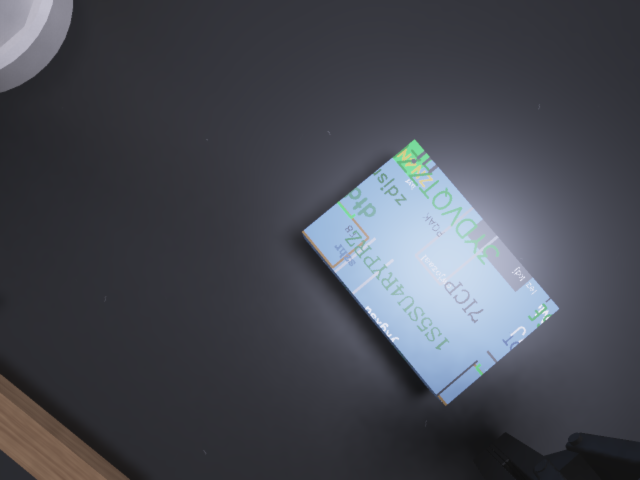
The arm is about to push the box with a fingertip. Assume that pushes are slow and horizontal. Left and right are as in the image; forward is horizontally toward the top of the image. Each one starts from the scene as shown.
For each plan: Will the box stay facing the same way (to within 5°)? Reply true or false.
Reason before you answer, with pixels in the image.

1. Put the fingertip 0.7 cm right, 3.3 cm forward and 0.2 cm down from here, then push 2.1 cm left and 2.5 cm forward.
Center of mass: (422, 270)
Path: (516, 381) to (466, 322)
The line of the push goes through the center of mass.
That leaves almost no lever to turn it.
Answer: true

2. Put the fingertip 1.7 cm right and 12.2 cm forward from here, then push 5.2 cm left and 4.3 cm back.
Center of mass: (422, 270)
Path: (534, 177) to (417, 275)
The line of the push goes through the center of mass.
That leaves almost no lever to turn it.
Answer: true

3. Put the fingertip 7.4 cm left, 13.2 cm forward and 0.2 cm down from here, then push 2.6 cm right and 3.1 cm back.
Center of mass: (422, 270)
Path: (325, 153) to (384, 223)
Looking along the push, its line passes 0.1 cm left of the center of mass.
That leaves almost no lever to turn it.
Answer: true

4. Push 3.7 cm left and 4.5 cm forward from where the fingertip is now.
Center of mass: (422, 270)
Path: (502, 462) to (413, 354)
Looking along the push, its line passes 2.6 cm left of the center of mass.
Pushing on the left turns it clockwise.
Answer: false

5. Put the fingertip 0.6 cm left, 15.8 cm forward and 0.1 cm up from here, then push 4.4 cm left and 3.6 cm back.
Center of mass: (422, 270)
Path: (480, 95) to (381, 175)
Looking along the push, its line passes 4.3 cm right of the center of mass.
Pushing on the right turns it counterclockwise.
Answer: false
